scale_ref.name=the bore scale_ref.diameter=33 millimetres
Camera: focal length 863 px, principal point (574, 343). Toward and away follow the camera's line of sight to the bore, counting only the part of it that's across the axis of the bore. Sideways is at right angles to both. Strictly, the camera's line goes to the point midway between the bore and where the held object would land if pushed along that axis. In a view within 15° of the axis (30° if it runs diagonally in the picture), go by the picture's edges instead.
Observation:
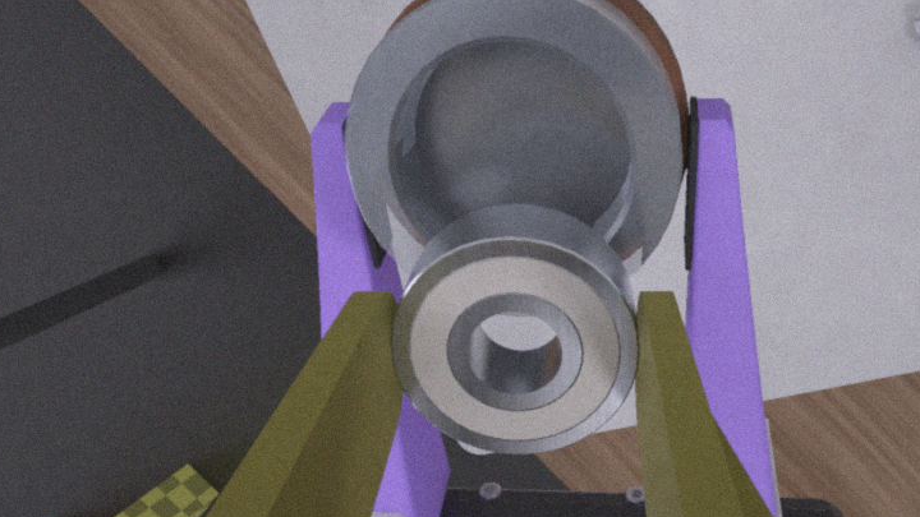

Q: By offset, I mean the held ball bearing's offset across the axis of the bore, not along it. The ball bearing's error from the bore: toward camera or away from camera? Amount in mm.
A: Away from camera, 18 mm.

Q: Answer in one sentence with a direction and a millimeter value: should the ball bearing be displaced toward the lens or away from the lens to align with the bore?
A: It should be displaced 18 mm toward the lens.

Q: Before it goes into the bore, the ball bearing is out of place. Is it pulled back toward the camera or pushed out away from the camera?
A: Pushed out

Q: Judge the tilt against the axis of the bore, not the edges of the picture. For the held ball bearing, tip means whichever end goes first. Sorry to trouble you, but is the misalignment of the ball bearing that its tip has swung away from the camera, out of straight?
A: Yes

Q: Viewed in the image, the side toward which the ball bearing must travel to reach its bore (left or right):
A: Left

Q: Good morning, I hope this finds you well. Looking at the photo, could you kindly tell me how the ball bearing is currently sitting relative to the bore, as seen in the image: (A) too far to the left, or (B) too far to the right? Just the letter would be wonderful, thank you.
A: B

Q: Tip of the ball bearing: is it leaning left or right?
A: Left.

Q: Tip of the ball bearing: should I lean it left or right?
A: Right.

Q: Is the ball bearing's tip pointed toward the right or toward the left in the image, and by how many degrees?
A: Toward the left, 3.9°
